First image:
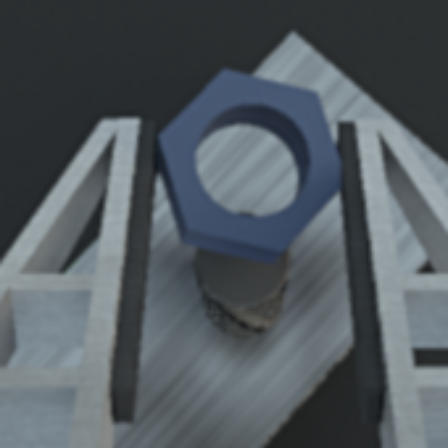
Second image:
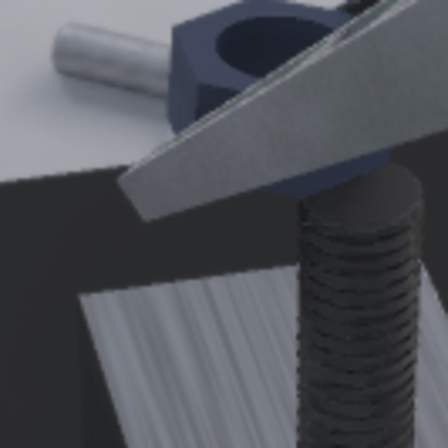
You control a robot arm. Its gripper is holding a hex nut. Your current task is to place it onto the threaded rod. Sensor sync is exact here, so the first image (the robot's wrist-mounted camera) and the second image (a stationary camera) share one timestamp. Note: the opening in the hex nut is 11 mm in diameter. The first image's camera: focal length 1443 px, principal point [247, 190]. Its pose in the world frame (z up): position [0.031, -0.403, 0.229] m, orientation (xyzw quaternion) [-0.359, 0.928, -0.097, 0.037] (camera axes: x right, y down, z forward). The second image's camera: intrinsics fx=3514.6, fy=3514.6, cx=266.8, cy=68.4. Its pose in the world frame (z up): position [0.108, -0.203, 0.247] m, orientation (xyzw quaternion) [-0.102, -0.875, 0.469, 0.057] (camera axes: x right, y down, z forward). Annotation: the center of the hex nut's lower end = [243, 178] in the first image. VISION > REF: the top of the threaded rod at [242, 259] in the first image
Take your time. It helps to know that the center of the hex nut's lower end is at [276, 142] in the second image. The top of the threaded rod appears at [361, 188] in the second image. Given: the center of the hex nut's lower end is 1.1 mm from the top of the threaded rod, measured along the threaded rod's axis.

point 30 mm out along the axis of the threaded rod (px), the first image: [241, 199]
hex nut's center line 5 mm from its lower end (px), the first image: [249, 167]
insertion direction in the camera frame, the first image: [0.00, 0.21, 0.98]
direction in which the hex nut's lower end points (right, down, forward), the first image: [-0.11, 0.20, 0.97]
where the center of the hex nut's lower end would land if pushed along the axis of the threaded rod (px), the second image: [276, 154]
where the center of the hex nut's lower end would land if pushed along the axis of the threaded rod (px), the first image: [243, 180]

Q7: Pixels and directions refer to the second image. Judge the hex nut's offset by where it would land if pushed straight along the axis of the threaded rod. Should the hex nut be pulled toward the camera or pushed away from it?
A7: pulled

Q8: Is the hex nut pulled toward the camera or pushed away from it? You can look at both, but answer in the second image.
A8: pushed

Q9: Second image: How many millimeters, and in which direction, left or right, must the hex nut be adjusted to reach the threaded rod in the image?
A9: 6.8 mm, right

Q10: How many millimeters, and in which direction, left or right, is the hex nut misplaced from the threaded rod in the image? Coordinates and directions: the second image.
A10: 6.8 mm, left

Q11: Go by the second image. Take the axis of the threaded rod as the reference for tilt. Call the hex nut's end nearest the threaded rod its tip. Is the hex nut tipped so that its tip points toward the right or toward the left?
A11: Its tip points toward the left.

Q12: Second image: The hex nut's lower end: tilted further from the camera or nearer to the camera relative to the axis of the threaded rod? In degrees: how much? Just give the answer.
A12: 5.3° nearer

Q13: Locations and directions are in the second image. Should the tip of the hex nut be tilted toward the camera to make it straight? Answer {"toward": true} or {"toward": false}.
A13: {"toward": false}
